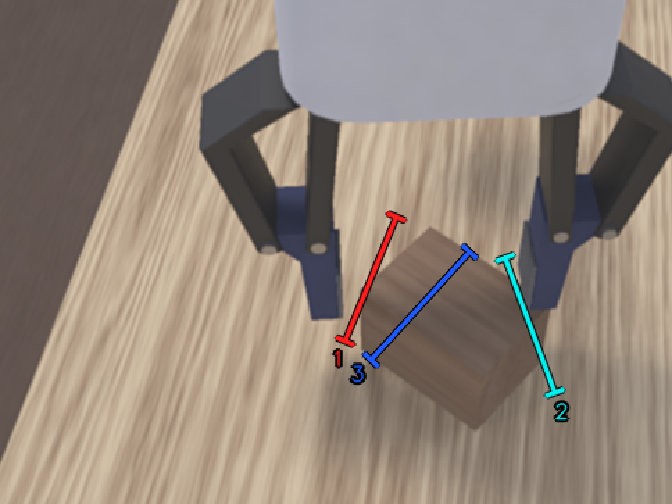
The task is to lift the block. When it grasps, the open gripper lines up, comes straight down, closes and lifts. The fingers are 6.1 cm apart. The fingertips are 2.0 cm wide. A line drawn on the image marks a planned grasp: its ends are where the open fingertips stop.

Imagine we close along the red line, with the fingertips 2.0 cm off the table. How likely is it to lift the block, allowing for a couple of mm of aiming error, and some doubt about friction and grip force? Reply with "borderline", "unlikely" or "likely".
unlikely
